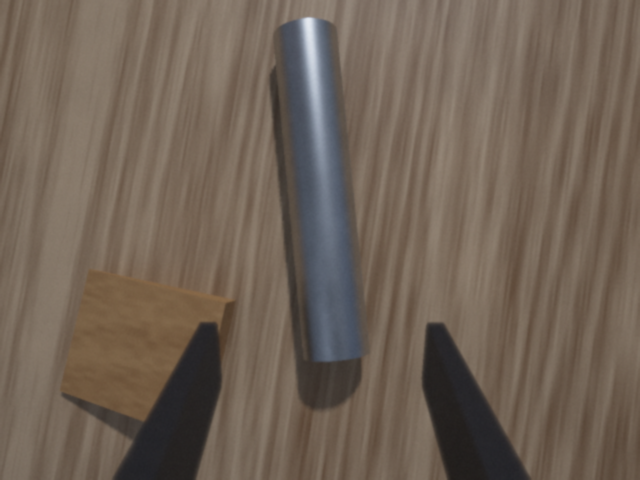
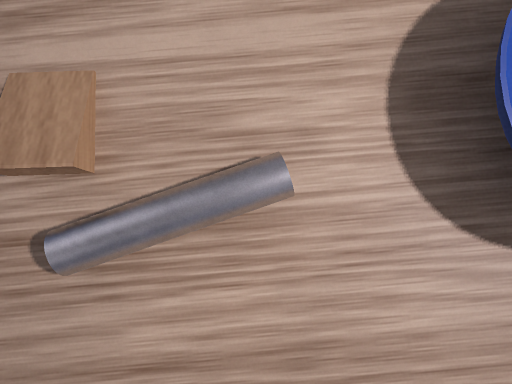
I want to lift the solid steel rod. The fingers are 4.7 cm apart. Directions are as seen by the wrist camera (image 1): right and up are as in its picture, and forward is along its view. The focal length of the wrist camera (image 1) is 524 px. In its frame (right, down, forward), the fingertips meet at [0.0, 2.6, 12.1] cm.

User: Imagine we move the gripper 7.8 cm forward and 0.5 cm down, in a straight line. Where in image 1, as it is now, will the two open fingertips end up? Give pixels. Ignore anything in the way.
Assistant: [259, 322] and [383, 322]

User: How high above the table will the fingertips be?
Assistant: 3.7 cm

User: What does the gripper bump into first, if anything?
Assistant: Nothing
